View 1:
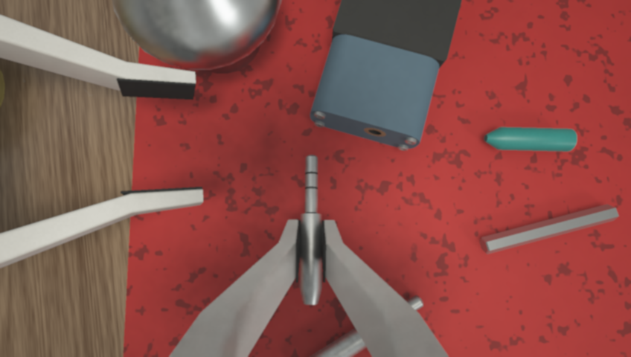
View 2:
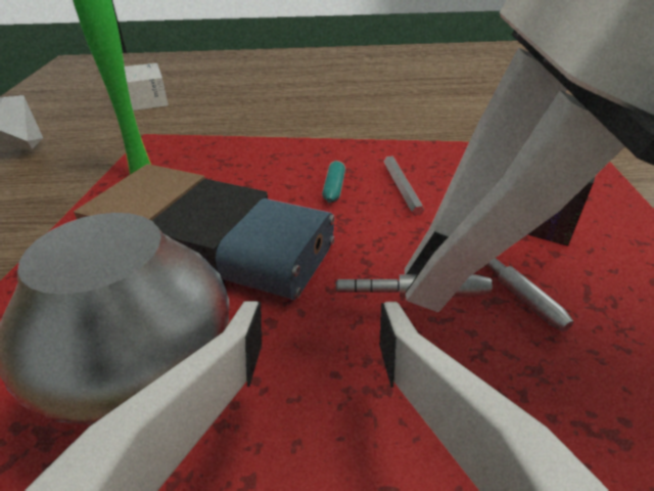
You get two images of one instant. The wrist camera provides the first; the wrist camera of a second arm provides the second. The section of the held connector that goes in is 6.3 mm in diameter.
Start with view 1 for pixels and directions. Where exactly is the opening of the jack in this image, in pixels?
(374, 132)
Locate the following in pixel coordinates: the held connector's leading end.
(311, 156)
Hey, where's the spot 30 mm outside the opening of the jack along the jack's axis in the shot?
(359, 187)
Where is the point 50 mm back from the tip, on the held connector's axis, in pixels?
(310, 256)
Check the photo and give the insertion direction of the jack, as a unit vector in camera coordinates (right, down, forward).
[0.28, -0.95, 0.13]
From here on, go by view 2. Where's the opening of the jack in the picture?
(318, 243)
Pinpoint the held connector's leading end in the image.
(336, 286)
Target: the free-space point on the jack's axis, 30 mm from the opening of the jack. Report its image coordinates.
(371, 256)
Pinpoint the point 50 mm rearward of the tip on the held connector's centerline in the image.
(442, 285)
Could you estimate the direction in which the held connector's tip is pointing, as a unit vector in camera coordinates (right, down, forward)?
[-0.99, 0.02, 0.14]
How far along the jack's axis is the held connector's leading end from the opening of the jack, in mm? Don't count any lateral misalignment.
21.2 mm
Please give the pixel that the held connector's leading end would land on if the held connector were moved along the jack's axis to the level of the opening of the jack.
(296, 275)
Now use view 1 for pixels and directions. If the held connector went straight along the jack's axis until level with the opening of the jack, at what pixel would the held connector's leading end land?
(323, 117)
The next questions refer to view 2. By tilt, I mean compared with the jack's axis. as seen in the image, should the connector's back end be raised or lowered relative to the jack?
it should be lowered.
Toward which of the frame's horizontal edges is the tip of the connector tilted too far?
Toward the bottom edge
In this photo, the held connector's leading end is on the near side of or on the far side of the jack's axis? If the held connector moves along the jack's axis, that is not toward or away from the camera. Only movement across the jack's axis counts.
Near side
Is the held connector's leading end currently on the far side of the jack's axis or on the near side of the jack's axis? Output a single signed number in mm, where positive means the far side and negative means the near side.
-20.6
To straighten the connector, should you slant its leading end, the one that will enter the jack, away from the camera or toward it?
away
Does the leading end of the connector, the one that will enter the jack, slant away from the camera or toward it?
toward
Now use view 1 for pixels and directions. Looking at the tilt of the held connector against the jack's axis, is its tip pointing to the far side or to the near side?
Far side
